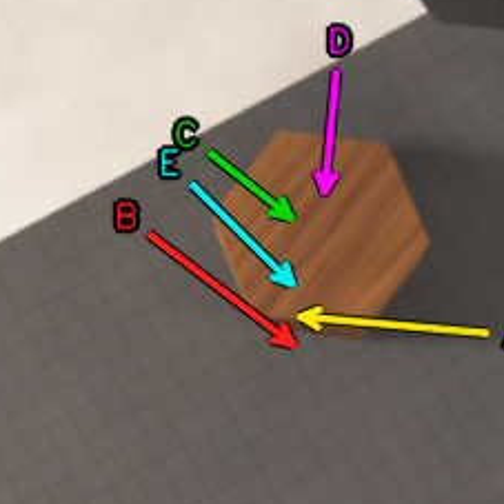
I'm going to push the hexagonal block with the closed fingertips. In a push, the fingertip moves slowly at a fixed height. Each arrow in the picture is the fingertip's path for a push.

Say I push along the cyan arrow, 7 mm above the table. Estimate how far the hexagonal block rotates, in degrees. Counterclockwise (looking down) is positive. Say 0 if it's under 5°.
37
